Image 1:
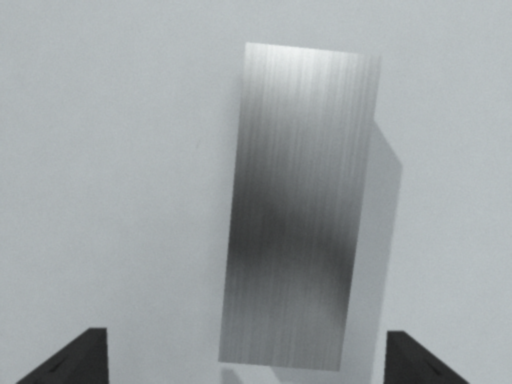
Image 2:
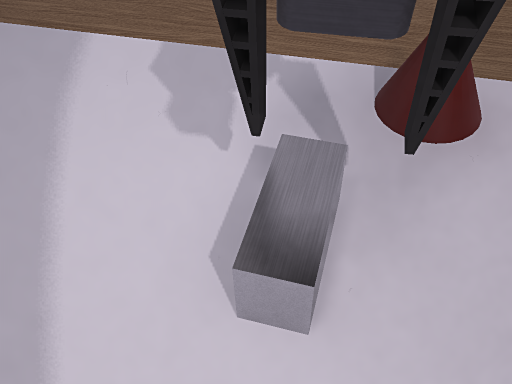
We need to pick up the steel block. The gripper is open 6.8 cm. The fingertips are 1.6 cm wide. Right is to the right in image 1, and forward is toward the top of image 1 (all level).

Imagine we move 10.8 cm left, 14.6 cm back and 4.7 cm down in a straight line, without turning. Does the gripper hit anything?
Yes
